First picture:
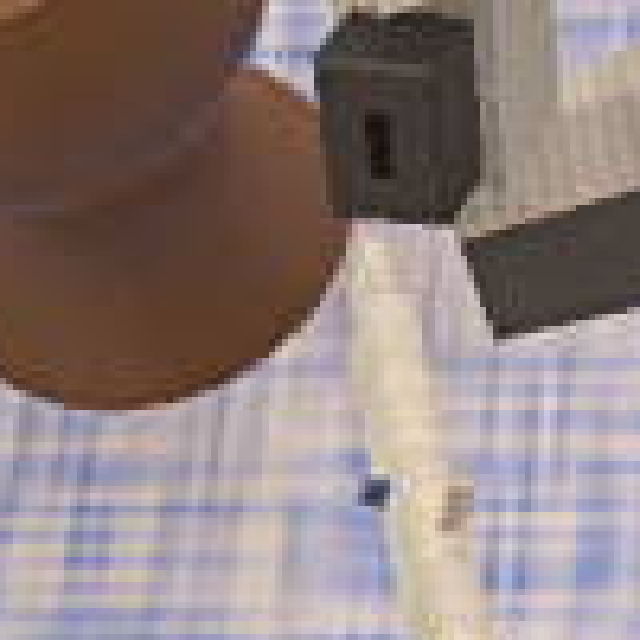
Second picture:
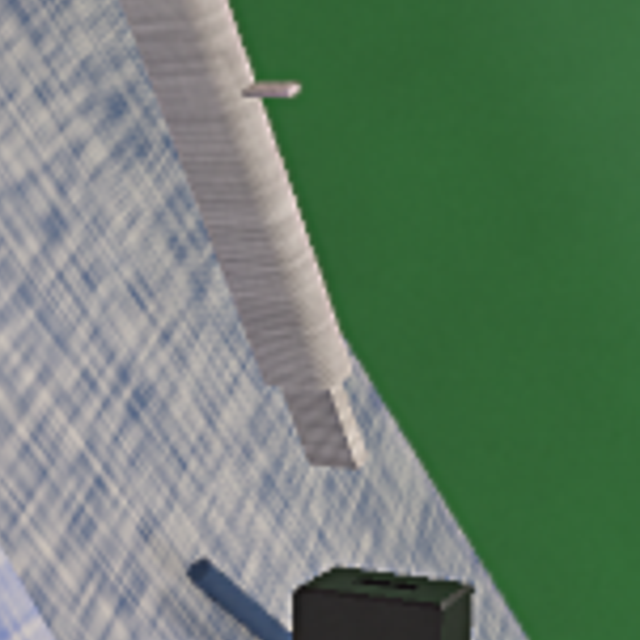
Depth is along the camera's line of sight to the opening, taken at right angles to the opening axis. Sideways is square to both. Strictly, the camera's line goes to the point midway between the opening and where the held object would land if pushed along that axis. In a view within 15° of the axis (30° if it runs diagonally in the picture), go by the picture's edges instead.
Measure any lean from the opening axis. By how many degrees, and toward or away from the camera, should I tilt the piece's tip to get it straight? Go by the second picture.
21 degrees, toward the camera.
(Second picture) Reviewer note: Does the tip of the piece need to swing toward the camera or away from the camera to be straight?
The tip needs to swing 21° toward the camera.
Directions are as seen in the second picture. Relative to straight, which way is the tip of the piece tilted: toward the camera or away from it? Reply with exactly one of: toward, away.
away
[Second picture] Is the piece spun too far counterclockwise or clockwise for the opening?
Clockwise
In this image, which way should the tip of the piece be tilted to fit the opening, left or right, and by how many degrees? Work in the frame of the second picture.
Left, 19 degrees
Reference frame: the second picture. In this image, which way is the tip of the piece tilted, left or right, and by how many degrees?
Right, 19 degrees
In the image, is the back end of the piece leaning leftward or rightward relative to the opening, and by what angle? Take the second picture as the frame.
Leftward, 19°
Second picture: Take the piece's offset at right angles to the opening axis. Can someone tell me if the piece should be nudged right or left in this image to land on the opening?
It should be nudged right.
